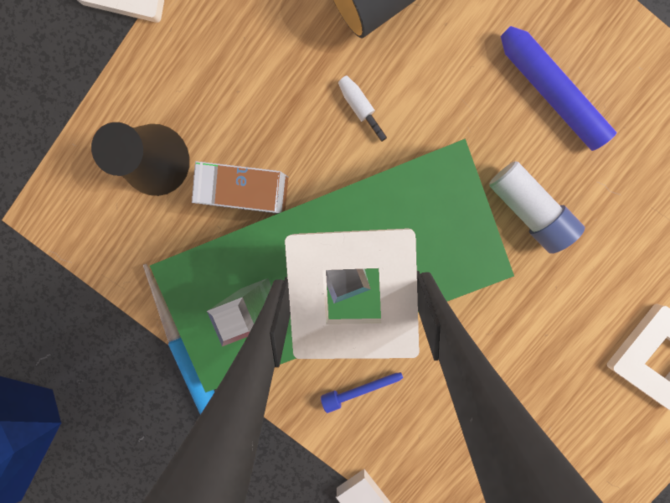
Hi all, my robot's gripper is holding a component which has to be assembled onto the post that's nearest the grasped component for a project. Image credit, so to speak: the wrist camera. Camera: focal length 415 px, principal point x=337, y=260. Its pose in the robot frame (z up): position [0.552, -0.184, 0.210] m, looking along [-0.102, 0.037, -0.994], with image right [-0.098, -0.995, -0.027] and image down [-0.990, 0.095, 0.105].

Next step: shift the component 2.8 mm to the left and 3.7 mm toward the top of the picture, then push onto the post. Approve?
No. Swing the component's tail end 6° to the right and 2° toward the top of the picture, pivoting on its leading end. Twist it 19° anticlockwise, as seen from its tail end. Then make that move, and push it straight on.
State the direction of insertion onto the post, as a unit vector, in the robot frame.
[0.00, 0.00, -1.00]
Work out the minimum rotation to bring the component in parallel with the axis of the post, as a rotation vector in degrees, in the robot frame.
[6, 2, 0]
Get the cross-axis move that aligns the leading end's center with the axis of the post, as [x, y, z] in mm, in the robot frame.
[3.9, 2.4, 0.0]
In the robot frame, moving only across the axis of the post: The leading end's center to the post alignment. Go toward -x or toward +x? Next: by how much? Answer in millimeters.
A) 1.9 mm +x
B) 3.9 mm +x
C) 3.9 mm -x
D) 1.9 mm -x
B
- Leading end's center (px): x=353, y=292
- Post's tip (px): x=345, y=279
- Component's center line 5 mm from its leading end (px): x=352, y=296
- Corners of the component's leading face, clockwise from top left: x=289, y=234, x=414, y=228, x=418, y=351, x=297, y=352
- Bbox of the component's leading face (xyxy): [289, 228, 418, 352]
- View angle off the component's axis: 13°
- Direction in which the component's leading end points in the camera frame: [0.12, -0.14, 0.98]
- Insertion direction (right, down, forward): [0.03, -0.10, 0.99]
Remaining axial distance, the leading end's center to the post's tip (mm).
Can't tell exactly when looking along the axis: roughly 2 to 17 mm. A look from the side would settle it.
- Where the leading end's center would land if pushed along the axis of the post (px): x=353, y=289
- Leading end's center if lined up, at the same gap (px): x=344, y=281
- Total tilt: 6°
